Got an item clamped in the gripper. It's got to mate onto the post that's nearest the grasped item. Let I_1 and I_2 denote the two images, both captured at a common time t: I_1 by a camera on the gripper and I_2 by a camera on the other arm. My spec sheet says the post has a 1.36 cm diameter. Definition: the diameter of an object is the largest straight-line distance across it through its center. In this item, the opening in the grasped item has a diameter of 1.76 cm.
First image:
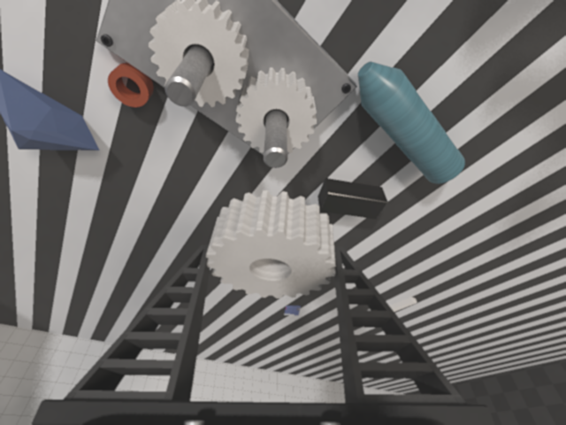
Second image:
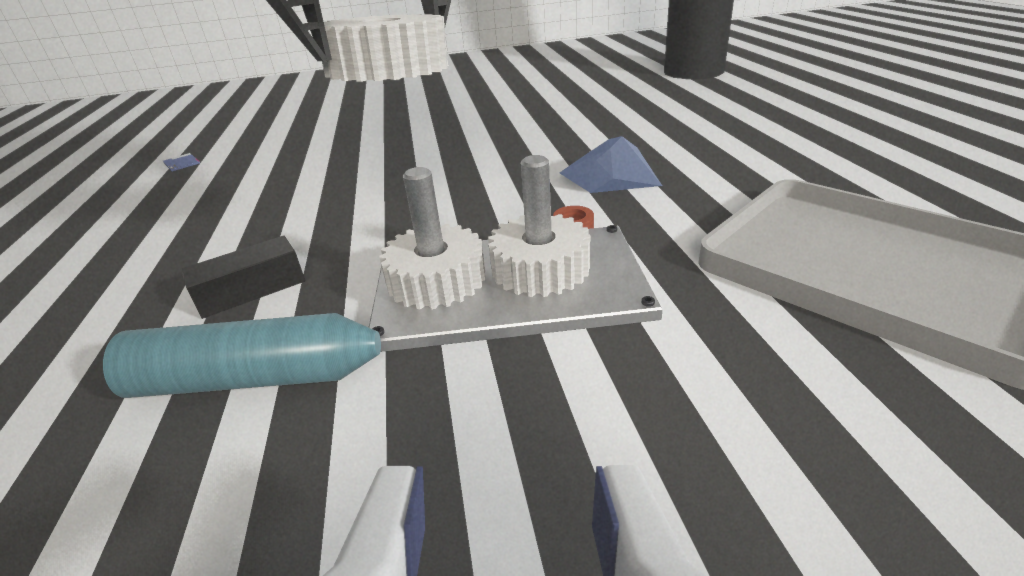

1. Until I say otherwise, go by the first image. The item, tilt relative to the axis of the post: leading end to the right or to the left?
Right

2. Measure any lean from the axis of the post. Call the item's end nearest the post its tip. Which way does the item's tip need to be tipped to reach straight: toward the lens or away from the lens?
Away from the lens, by 2°.

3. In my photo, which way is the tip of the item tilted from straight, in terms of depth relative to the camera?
Toward the camera

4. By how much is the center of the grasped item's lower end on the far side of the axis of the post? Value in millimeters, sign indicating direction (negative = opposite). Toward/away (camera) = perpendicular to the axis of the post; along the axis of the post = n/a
+8.3

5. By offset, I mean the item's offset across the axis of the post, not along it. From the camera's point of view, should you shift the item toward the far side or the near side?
The near side
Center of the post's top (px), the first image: [275, 159]
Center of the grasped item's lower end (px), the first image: [274, 232]
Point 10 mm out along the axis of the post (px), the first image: [275, 170]
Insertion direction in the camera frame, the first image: [-0.01, -0.73, 0.69]
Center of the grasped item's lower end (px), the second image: [387, 70]
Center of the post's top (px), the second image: [416, 171]
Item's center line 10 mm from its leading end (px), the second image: [383, 45]
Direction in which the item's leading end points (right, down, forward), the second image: [0.04, 0.86, 0.51]
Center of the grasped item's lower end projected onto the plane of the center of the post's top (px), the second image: [406, 167]
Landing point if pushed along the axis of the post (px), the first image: [275, 171]

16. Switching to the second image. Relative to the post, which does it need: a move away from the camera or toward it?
toward

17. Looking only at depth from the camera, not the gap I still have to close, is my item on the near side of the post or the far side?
It's on the far side.
